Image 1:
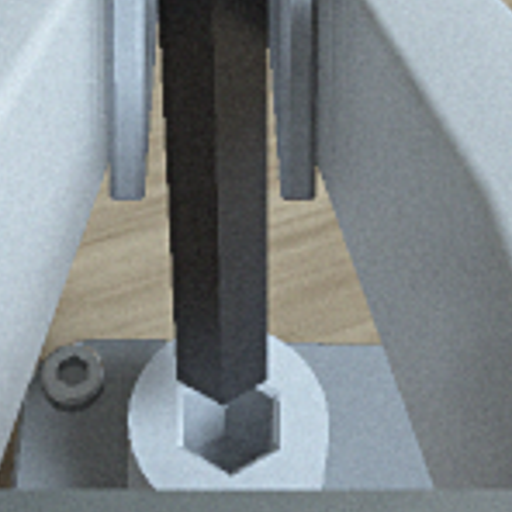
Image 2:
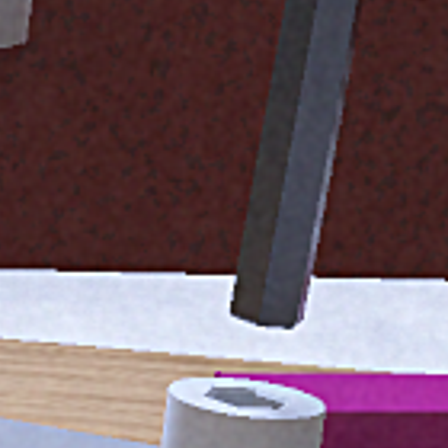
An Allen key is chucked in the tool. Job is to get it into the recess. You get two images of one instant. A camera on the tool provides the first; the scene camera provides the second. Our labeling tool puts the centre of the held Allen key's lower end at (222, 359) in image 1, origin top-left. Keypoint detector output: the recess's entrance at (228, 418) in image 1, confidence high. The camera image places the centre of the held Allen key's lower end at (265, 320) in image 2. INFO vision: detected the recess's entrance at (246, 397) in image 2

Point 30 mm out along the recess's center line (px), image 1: (242, 225)
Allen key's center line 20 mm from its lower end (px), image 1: (219, 224)
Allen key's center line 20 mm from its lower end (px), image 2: (294, 164)
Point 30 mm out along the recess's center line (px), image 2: (277, 163)
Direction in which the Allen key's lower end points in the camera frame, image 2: [-0.14, 0.96, 0.26]
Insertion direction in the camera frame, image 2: [-0.09, 0.97, 0.23]
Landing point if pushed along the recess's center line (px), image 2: (255, 398)
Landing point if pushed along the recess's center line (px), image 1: (218, 420)
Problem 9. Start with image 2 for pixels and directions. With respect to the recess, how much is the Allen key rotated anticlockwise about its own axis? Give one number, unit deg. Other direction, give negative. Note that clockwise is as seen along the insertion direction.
0
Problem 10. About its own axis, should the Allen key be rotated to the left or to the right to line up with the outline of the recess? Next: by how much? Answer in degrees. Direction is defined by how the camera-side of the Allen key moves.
0 deg
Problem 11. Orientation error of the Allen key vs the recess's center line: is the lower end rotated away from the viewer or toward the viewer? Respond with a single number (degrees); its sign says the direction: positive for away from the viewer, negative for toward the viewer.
1
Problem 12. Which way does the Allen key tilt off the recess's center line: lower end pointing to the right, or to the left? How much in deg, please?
3 deg left
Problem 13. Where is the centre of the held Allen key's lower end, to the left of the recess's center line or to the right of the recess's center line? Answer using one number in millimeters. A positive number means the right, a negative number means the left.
1.1
